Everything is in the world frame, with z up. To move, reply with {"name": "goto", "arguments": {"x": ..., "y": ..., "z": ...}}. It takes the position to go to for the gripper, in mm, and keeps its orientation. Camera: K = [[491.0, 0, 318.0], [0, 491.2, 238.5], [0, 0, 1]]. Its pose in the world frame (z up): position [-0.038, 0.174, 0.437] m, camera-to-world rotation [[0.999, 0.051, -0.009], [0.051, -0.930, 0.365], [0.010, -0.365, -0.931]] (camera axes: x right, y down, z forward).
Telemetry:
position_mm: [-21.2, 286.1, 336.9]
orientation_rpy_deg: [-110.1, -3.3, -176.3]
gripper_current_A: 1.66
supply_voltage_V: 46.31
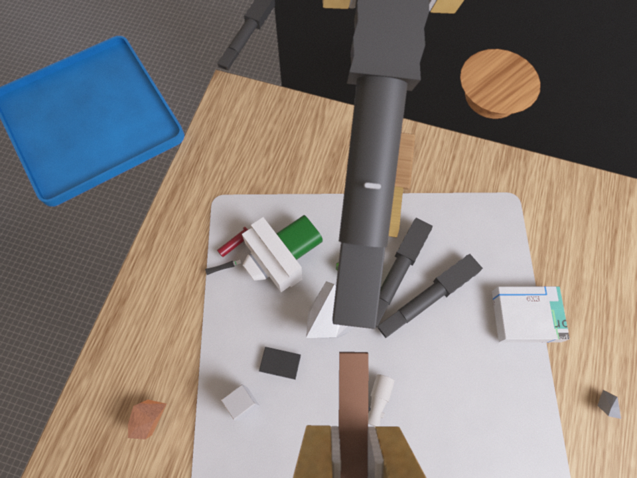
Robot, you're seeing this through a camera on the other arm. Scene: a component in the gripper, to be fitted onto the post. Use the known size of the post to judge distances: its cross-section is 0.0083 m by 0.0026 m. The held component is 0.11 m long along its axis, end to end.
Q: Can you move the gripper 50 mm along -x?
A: {"name": "goto", "arguments": {"x": -71.2, "y": 286.1, "z": 336.9}}
